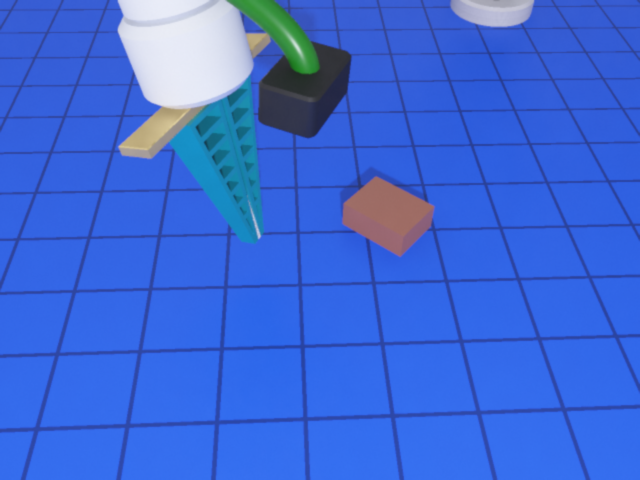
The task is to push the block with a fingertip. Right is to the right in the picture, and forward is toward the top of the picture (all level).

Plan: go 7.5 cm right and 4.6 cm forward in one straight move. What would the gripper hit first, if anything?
Nothing
